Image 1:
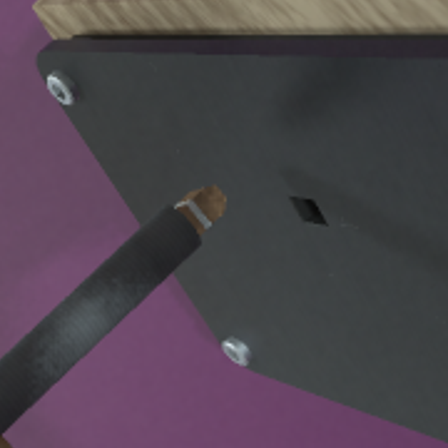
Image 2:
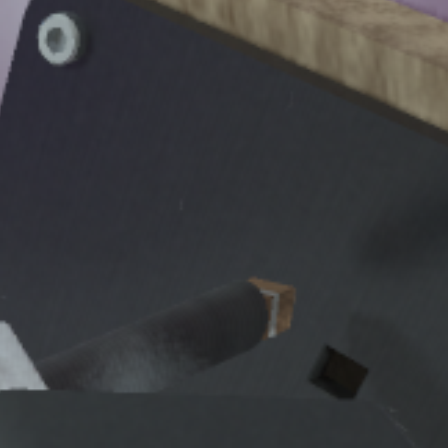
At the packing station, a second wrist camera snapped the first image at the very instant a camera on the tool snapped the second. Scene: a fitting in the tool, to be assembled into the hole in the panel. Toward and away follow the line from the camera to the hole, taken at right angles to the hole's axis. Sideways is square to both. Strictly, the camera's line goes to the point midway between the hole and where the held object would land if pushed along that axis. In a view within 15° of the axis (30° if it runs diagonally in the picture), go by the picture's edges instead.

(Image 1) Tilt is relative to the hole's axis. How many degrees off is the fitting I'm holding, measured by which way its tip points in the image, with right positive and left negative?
2°
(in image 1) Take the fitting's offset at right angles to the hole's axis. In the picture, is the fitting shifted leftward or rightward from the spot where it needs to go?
It's shifted leftward.
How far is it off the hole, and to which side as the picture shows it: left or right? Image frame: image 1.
8.8 mm to the left
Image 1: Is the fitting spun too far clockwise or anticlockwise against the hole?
anticlockwise
